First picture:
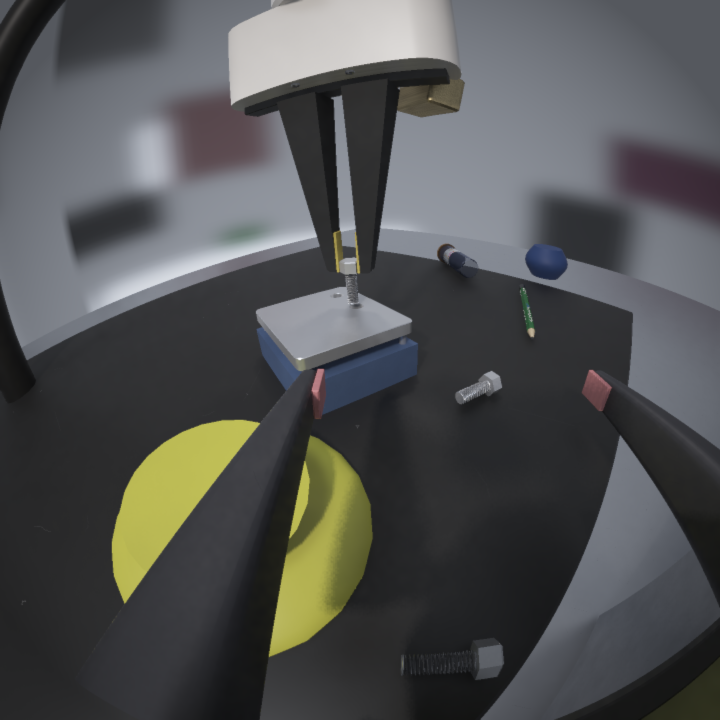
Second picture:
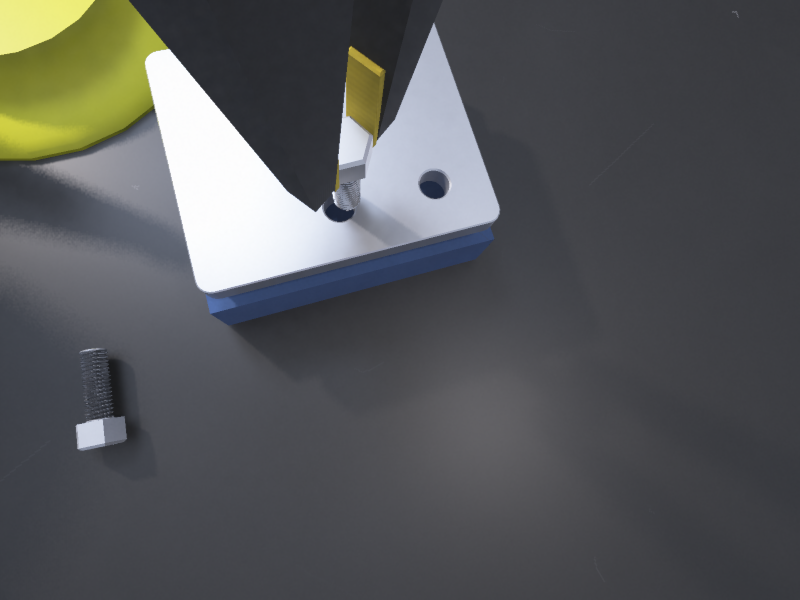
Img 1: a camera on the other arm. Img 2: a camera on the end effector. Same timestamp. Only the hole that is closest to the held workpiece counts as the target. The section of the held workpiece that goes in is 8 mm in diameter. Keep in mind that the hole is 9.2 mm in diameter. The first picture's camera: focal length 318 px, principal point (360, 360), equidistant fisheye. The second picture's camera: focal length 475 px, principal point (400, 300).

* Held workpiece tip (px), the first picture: (353, 302)
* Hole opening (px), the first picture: (356, 306)
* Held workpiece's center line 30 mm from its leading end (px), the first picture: (349, 260)
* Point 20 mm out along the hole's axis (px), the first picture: (354, 278)
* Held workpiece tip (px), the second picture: (347, 198)
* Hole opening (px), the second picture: (339, 206)
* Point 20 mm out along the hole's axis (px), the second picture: (338, 174)
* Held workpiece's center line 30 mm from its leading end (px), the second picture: (342, 142)
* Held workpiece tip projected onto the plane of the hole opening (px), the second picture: (347, 201)
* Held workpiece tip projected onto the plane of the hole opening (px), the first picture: (353, 305)

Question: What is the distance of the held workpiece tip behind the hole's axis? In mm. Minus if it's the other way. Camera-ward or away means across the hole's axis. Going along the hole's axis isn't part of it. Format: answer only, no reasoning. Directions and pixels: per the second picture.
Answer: 1.6

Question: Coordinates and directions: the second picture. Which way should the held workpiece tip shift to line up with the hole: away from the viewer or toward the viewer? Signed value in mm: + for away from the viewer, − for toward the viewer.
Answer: -1.6

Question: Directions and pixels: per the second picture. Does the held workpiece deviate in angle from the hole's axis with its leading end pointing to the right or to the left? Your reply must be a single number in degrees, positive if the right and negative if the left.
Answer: 2

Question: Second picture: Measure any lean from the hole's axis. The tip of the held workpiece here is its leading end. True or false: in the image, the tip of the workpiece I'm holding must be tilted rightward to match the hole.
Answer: False

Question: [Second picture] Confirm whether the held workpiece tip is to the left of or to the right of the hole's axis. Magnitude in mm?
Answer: Right, 2.2 mm
